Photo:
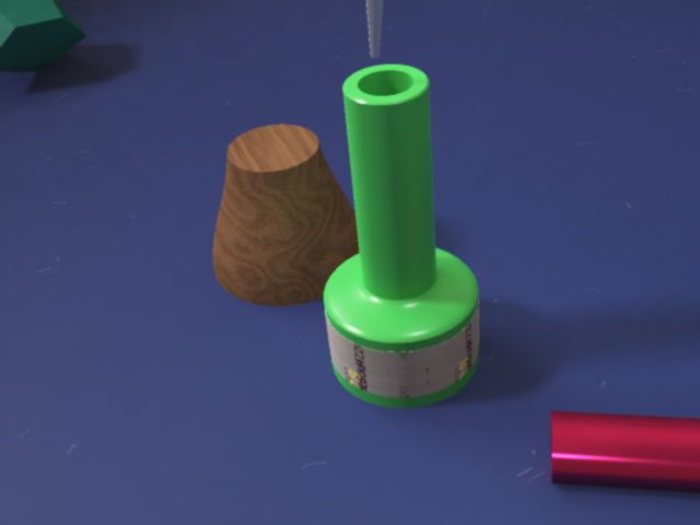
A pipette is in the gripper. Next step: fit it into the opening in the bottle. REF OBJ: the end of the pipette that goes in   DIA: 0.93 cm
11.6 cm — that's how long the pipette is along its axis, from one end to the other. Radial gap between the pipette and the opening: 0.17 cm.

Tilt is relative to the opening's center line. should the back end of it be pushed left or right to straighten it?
left
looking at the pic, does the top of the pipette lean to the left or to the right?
right
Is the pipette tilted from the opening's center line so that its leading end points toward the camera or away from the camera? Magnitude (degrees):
toward, 1°
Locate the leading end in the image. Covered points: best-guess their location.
x=374, y=56
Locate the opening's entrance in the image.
x=385, y=82
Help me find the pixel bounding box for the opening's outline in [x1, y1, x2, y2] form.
[357, 70, 414, 96]
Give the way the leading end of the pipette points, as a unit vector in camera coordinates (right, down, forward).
[0.02, 0.80, 0.60]
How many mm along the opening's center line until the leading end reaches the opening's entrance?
7.0 mm
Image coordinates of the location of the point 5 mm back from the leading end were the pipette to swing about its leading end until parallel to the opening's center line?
x=373, y=34
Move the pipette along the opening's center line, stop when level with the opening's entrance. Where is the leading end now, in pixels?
x=377, y=85
